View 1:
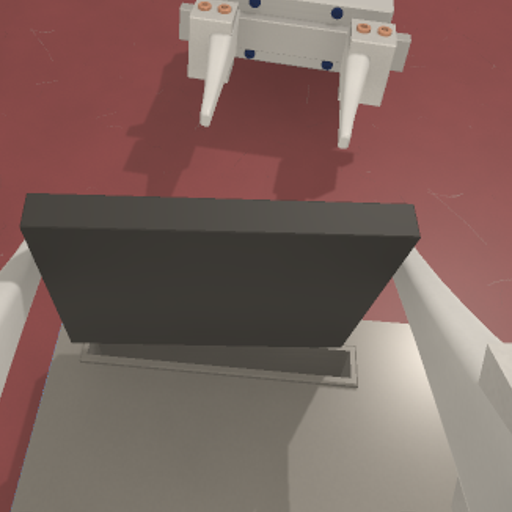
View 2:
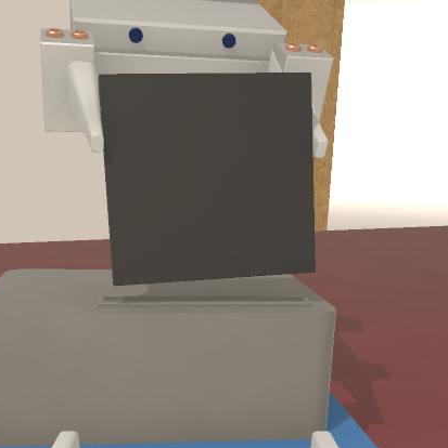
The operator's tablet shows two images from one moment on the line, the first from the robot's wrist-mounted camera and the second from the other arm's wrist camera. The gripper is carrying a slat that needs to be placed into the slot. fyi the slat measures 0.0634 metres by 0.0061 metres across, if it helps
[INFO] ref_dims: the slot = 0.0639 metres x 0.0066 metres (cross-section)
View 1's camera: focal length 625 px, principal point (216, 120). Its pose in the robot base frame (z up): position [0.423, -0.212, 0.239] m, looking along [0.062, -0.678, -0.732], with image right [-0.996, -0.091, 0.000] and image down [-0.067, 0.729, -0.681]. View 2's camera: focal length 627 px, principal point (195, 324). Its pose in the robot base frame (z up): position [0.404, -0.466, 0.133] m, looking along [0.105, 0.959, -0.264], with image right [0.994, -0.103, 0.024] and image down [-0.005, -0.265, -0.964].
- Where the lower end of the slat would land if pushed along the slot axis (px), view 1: (207, 345)

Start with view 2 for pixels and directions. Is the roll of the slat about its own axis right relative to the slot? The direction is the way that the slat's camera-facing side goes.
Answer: Yes
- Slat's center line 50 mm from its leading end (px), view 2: (207, 111)
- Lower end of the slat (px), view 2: (215, 278)
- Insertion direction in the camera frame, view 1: [0.00, 0.68, 0.73]
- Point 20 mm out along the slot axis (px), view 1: (218, 315)
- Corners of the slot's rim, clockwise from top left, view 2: (103, 296), (301, 296), (306, 301), (103, 301)
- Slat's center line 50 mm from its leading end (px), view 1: (219, 242)
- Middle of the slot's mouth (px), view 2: (205, 299)
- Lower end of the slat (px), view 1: (207, 332)

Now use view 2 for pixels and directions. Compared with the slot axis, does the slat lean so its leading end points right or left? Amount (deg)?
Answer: Right, 4°
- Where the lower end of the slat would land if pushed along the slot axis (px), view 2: (215, 300)
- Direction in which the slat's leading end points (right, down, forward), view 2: [0.05, 0.99, 0.16]
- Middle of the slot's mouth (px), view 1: (218, 352)
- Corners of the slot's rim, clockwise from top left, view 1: (93, 328), (349, 351), (351, 378), (87, 354)

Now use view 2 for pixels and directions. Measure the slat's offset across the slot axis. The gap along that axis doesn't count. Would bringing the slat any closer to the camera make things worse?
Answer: Yes

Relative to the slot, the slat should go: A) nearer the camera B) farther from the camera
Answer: B

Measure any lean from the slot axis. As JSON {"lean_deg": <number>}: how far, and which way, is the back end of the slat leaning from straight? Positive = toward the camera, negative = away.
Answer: {"lean_deg": -6}

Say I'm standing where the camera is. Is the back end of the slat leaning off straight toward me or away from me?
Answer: Away
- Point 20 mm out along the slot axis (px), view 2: (207, 235)
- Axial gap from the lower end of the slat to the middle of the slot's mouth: 7.0 mm
